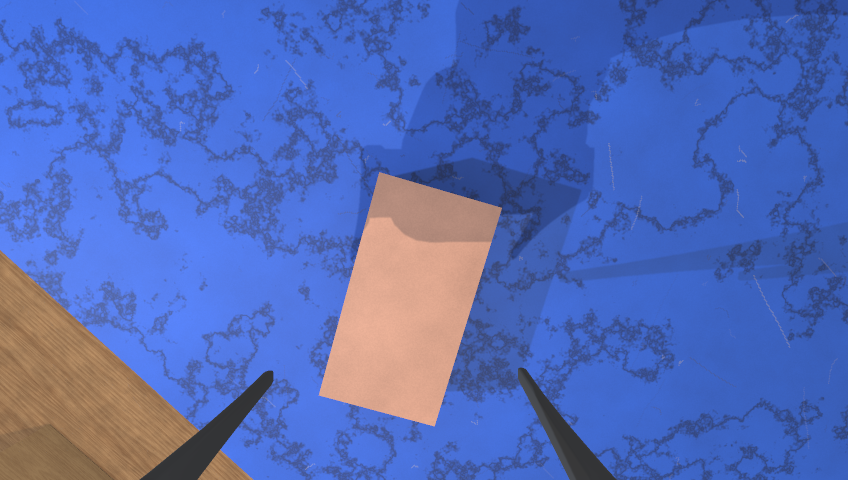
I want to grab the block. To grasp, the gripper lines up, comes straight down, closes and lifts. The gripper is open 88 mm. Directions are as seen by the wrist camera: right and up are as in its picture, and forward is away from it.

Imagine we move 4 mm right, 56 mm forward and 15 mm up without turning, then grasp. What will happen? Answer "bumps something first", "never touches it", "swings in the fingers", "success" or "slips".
success
